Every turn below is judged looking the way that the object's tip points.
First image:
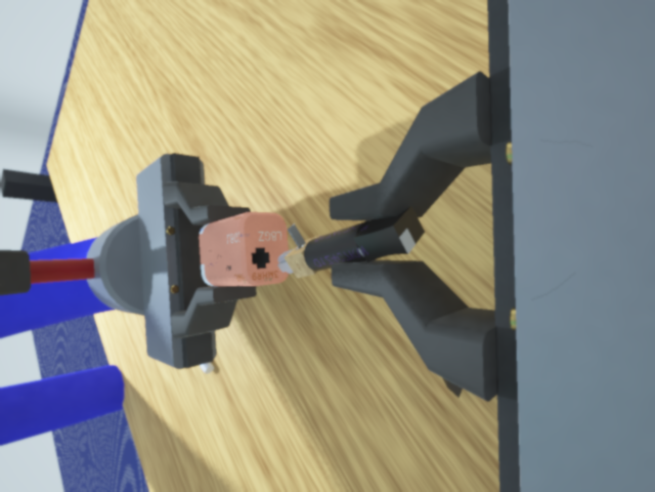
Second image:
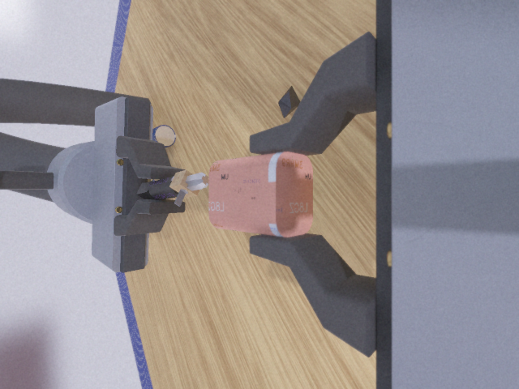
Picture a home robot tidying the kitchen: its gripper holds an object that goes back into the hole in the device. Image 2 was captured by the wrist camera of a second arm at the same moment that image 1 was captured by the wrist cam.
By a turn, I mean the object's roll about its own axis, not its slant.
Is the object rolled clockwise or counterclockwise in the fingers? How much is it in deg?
Counterclockwise, 30.0°
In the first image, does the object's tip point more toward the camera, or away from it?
Away
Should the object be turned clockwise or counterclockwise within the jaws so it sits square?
Clockwise
